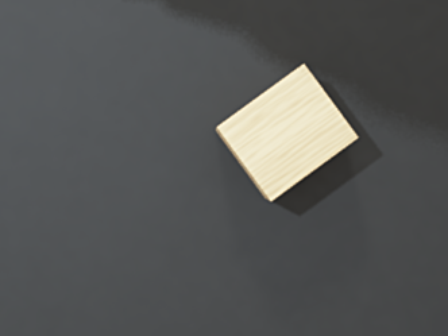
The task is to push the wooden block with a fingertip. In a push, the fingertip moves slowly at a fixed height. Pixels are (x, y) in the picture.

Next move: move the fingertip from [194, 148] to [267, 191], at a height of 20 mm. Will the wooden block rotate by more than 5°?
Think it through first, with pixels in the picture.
In the picture, it goes mostly right.
The center of mass is at [283, 133].
The push's line passes below the center of mass.
Pushing right, below the center of mass, turns it counterclockwise.
Answer: Yes
